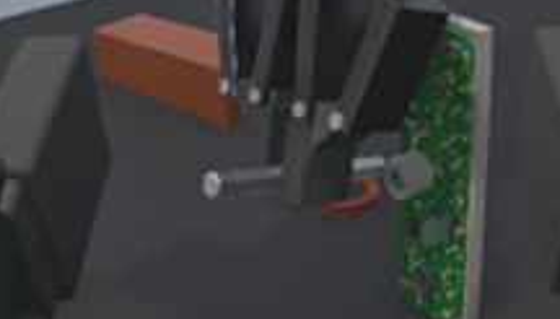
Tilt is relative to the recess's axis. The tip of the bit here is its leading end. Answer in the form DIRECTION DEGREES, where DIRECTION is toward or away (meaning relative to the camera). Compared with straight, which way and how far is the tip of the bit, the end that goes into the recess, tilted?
away 20.1
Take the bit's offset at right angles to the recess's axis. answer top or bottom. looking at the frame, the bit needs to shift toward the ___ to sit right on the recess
bottom
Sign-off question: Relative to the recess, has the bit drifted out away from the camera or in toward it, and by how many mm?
Out away from the camera, 5.6 mm
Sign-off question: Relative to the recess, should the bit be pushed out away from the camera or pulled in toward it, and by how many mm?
In toward the camera, 5.6 mm
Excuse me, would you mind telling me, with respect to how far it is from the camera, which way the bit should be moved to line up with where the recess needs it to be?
Nearer the camera
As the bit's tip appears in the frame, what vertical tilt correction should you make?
Tip tilted up
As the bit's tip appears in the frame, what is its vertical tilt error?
Tip tilted down
